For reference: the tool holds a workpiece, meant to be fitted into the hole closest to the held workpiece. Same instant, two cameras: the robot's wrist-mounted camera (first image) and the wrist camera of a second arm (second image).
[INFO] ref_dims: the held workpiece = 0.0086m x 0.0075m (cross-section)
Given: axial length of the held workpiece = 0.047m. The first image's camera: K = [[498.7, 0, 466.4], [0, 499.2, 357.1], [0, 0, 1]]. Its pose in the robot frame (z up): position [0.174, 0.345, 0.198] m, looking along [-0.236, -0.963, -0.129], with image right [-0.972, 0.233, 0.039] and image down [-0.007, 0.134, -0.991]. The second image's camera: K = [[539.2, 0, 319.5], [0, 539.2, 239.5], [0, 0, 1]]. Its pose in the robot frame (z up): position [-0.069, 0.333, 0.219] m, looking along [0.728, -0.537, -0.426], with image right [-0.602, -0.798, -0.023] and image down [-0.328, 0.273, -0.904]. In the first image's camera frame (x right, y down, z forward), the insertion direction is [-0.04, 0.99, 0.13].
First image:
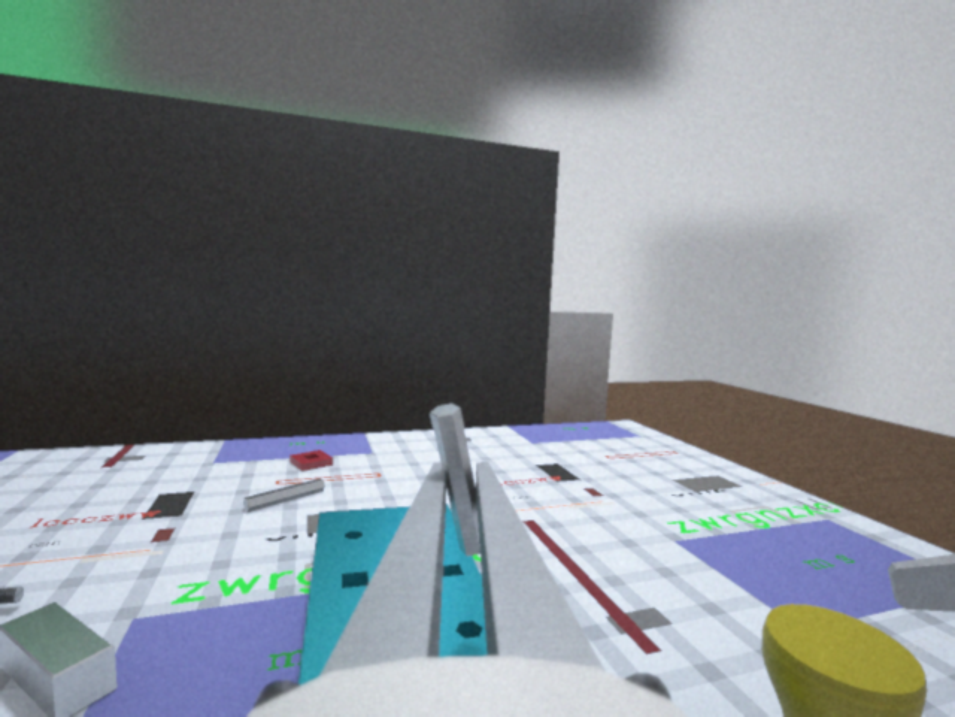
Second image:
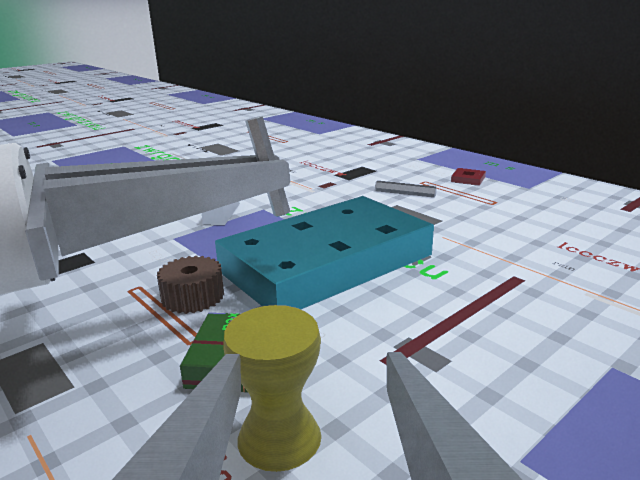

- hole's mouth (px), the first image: (469, 629)
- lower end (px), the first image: (473, 547)
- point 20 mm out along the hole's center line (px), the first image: (471, 570)
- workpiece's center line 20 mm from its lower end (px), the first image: (461, 491)
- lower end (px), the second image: (282, 213)
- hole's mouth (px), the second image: (286, 264)
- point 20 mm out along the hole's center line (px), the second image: (284, 228)
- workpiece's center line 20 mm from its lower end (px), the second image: (270, 174)
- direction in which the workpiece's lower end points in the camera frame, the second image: [0.26, 0.92, 0.29]
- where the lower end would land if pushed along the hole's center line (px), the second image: (285, 265)
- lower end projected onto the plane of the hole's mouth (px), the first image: (470, 631)
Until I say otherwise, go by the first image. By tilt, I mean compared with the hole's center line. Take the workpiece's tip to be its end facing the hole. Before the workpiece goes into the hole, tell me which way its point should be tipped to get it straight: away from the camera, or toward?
Toward
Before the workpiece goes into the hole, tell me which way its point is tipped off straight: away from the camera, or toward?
Away
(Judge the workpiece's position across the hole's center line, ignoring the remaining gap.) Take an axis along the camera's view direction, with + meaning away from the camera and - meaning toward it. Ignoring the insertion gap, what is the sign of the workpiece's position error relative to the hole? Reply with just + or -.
-
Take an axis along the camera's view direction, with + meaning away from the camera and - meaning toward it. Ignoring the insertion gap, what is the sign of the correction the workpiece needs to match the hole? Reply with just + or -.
+
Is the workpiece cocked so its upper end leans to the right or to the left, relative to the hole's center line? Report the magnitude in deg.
12 degrees left
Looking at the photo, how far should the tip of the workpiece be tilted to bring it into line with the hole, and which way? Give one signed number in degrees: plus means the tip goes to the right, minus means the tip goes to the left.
-12°
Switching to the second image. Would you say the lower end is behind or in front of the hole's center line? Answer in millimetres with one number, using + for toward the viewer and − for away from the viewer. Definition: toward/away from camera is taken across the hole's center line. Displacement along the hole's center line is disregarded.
1
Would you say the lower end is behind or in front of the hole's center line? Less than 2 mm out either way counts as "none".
none
